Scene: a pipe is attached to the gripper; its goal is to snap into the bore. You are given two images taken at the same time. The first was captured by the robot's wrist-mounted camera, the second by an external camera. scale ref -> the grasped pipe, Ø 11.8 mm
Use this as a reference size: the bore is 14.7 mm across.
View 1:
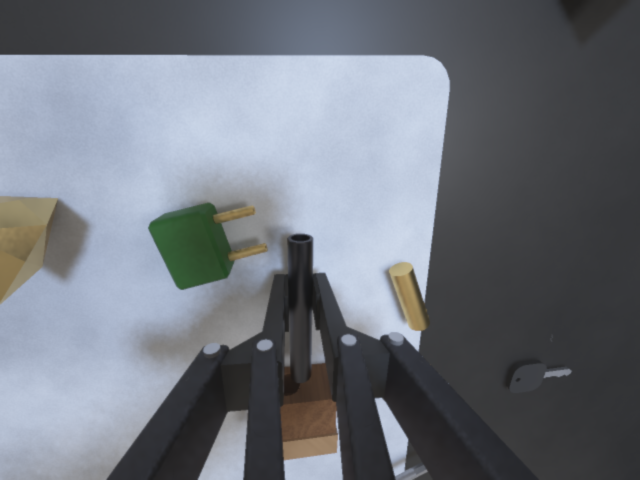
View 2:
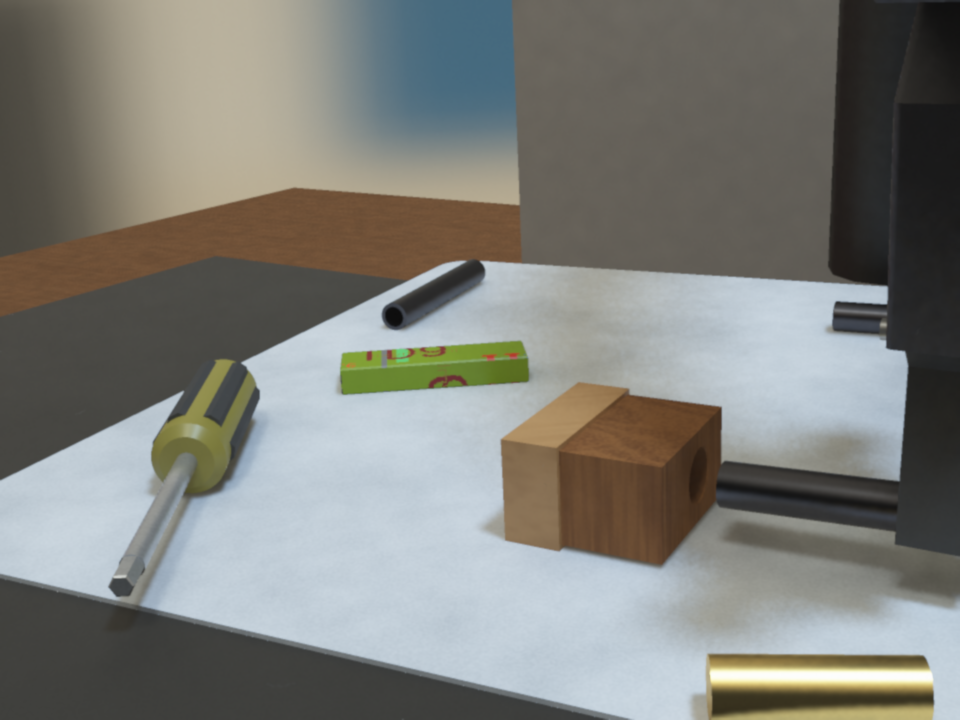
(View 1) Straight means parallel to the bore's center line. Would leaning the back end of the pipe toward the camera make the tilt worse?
Yes
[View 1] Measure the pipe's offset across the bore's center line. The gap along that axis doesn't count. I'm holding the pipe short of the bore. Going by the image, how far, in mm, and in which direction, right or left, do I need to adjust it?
7.8 mm, left
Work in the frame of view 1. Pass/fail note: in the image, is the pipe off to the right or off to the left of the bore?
Off to the right
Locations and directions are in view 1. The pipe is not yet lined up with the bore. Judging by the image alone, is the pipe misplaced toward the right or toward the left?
Toward the right
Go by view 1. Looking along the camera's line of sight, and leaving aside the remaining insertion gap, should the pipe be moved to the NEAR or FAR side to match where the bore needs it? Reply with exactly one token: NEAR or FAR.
FAR
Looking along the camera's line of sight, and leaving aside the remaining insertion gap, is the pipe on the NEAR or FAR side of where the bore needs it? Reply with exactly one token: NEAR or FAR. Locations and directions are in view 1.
NEAR
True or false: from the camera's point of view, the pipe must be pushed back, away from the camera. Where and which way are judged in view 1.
True
